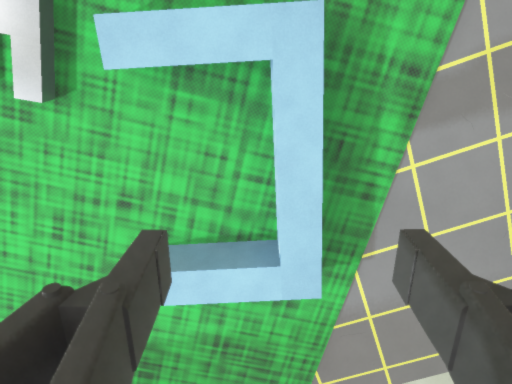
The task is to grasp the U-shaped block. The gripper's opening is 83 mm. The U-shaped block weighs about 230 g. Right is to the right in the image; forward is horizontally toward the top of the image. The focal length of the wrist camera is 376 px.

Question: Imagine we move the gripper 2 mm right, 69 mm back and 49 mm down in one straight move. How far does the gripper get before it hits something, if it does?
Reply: All the way

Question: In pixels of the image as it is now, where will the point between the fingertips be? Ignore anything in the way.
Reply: (277, 317)

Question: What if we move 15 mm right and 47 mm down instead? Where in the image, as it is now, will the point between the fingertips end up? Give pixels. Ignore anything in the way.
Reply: (307, 204)

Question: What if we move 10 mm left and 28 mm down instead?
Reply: (255, 222)

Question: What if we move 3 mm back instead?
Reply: (282, 262)

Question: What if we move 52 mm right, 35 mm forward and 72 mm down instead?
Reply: (376, 122)

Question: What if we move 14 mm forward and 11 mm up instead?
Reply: (286, 238)

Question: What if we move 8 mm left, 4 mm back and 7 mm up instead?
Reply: (260, 276)

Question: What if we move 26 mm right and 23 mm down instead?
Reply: (341, 227)
